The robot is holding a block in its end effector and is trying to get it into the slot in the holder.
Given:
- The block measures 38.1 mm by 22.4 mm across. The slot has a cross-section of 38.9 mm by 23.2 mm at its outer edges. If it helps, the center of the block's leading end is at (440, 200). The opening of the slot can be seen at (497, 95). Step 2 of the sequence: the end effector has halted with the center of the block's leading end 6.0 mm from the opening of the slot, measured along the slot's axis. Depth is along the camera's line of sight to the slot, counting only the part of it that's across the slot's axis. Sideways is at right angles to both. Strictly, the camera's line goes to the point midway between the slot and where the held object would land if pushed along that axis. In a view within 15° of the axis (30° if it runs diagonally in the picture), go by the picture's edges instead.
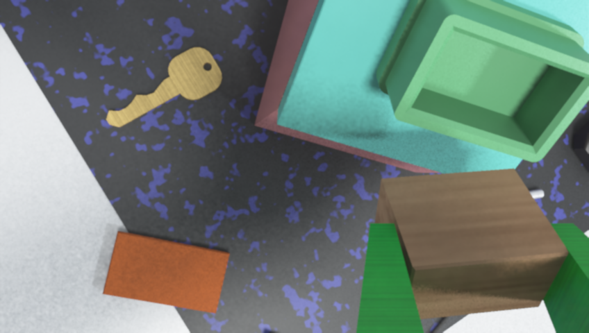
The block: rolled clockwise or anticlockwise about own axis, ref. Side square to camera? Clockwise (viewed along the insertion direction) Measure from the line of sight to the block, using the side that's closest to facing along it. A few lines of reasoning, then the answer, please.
Across its leading end, its midline runs from (378, 205) to (500, 195)
Square to the camera, that would run from (382, 224) to (501, 174)
So it's rolled about 27° clockwise
=> Clockwise
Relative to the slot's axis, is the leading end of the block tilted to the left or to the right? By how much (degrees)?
Left, 4 degrees
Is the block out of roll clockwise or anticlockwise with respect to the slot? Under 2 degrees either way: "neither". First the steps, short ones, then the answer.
Across its leading end, its midline runs from (378, 205) to (500, 195)
Matched to the slot, that would run from (384, 190) to (491, 210)
So it's rolled about 19° anticlockwise
=> Anticlockwise
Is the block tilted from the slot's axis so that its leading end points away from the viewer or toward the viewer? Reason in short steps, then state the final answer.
If it were straight, the block would be seen about 43° from end-on
It's seen about 50° from end-on
Its back end leans 50 - 43 = 7° away from the viewer, so its leading end points toward the viewer
=> Toward
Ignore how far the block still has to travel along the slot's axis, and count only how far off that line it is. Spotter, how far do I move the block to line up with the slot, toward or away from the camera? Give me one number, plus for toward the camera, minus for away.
+21.7 mm
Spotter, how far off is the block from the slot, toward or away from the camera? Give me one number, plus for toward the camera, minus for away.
-21.7 mm
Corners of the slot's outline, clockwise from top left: (455, 32), (587, 80), (534, 149), (412, 110)
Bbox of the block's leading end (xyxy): [374, 168, 510, 230]
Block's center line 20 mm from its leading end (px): (464, 253)
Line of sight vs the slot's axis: 35 degrees
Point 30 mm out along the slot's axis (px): (540, 162)
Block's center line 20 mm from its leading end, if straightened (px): (456, 250)
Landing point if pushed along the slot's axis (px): (435, 187)
